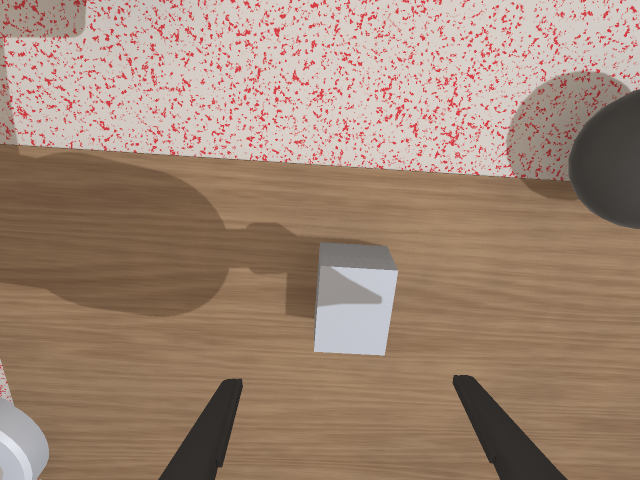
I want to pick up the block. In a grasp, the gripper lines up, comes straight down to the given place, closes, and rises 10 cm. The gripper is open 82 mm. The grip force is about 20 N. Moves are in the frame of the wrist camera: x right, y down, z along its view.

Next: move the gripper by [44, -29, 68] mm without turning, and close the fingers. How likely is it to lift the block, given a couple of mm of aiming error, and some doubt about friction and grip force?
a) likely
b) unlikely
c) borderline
b
